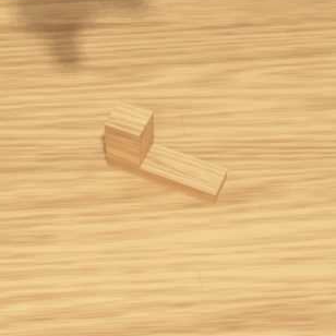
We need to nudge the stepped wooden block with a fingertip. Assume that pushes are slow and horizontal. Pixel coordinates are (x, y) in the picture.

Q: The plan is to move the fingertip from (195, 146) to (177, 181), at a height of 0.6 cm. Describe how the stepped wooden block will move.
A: It slides, and turns clockwise by about 40° (seen from above).
